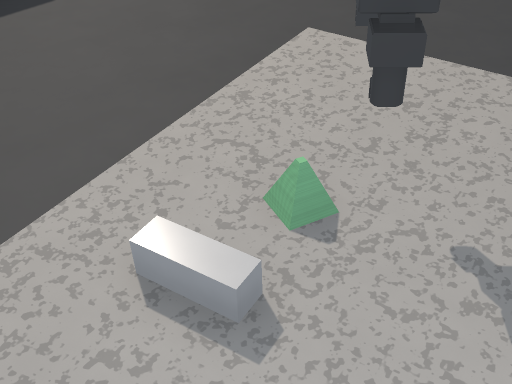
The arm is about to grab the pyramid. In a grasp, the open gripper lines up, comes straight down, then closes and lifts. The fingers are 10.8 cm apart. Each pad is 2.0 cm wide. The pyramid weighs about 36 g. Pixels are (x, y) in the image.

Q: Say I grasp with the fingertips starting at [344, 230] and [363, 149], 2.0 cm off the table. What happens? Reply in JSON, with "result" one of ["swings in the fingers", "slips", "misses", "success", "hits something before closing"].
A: {"result": "misses"}
